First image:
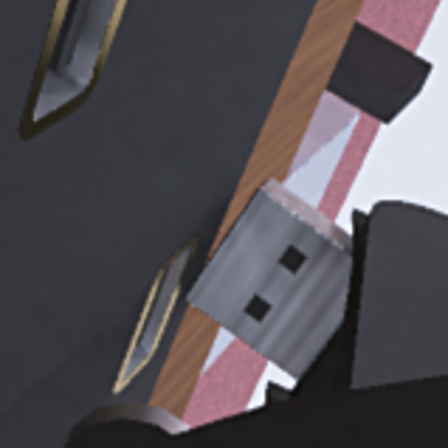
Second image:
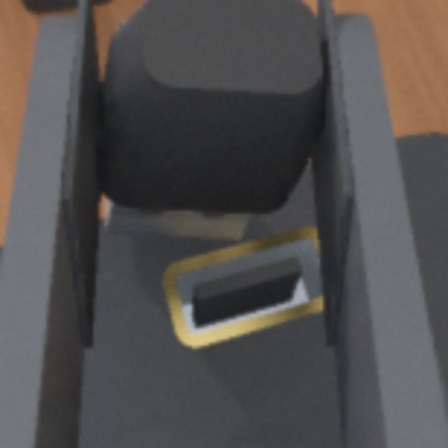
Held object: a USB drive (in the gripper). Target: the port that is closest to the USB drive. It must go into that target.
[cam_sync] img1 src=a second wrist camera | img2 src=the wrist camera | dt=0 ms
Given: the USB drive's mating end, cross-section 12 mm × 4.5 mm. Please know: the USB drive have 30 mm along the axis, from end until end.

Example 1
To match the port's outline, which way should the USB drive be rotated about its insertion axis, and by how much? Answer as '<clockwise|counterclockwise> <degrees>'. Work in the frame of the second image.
counterclockwise 15.7

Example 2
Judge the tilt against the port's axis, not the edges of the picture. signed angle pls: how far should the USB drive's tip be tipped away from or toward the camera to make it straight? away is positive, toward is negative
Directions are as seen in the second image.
+6.2°

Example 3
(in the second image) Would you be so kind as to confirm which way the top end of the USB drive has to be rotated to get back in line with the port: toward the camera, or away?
Toward

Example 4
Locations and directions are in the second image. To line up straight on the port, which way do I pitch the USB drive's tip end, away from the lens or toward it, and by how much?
Away from the lens, 6.2°

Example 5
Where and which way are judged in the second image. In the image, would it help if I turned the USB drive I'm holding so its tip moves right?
Yes

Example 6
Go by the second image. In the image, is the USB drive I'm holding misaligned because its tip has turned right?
No

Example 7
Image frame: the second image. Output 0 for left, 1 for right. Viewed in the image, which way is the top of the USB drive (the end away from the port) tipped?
1

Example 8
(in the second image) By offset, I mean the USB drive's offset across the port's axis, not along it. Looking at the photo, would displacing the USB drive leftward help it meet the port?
No

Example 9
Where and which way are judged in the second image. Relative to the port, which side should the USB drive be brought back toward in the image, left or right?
Right

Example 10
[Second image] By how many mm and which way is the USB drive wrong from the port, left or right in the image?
8 mm left

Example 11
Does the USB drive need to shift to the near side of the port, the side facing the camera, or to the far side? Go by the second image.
near
